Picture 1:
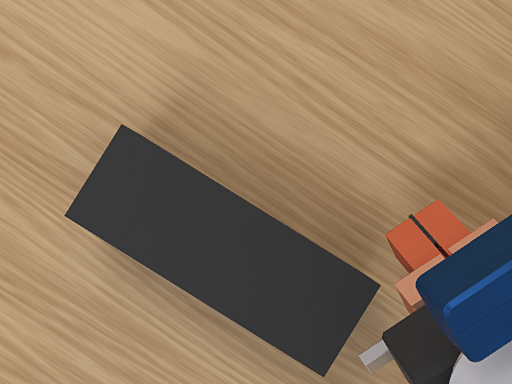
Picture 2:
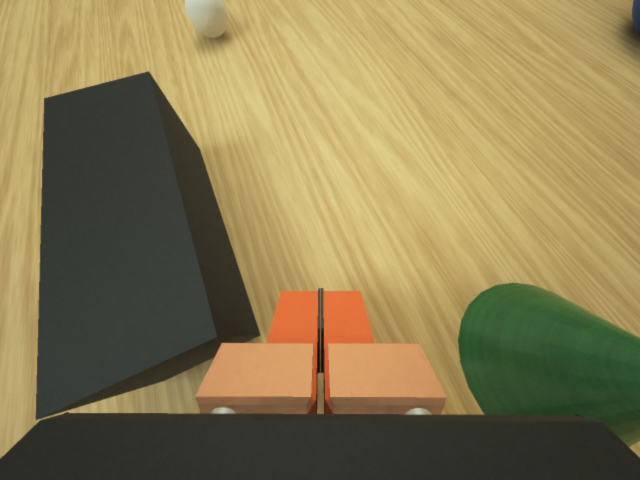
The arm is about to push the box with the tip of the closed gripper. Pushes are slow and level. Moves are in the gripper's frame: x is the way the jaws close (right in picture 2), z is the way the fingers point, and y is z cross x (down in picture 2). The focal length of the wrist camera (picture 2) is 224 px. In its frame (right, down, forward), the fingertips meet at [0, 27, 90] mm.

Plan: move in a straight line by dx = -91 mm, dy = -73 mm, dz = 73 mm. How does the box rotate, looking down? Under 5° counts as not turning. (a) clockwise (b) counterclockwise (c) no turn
b

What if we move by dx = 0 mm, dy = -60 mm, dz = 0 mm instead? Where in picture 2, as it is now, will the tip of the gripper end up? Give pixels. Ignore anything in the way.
[320, 143]

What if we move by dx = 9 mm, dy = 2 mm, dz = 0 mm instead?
[343, 312]

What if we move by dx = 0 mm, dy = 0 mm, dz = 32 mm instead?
[320, 268]

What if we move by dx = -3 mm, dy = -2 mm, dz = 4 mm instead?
[314, 297]

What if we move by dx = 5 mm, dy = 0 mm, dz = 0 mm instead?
[334, 308]
